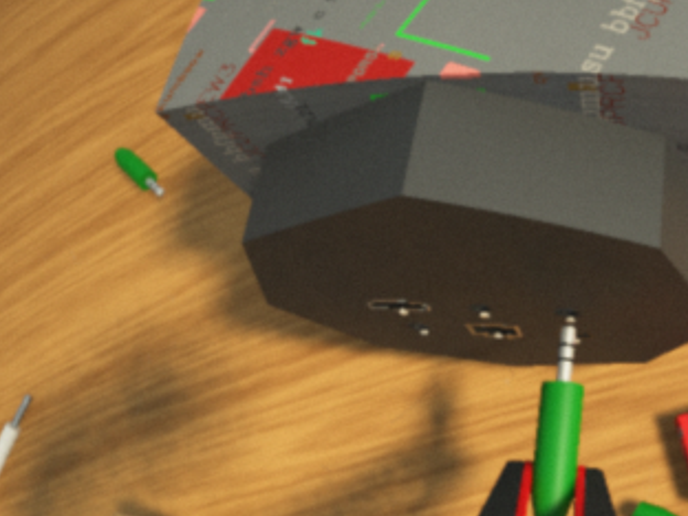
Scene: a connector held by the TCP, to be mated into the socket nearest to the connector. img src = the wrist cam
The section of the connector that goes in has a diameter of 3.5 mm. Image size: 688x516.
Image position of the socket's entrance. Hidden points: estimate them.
x=568, y=313
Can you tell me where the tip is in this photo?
x=568, y=327
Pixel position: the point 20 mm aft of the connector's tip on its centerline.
x=560, y=410
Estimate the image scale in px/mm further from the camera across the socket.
1.3
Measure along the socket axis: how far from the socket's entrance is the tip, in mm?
3 mm
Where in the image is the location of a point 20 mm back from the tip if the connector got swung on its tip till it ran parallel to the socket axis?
x=560, y=410
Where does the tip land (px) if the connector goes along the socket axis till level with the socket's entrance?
x=569, y=316
